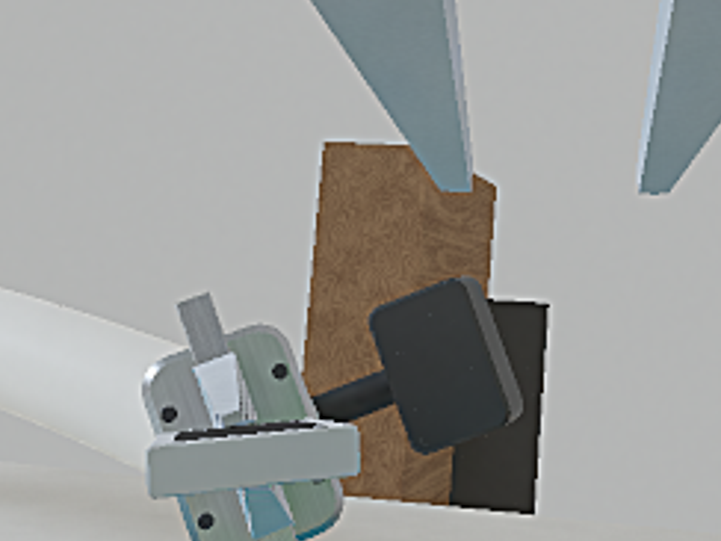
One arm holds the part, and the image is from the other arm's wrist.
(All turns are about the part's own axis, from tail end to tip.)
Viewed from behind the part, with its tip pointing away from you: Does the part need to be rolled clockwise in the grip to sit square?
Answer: yes
